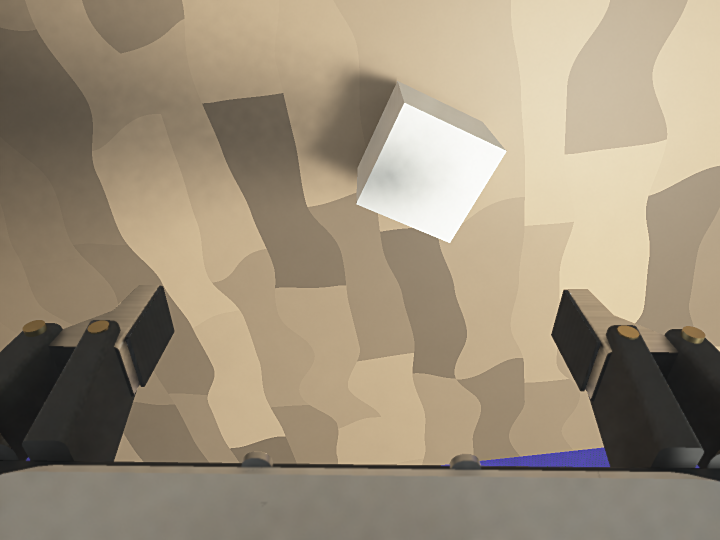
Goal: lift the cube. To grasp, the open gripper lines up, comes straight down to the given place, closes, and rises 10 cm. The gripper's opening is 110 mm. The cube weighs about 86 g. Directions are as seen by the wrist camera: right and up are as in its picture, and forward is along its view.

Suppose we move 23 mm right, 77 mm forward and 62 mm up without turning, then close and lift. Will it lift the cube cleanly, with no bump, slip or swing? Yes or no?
Yes
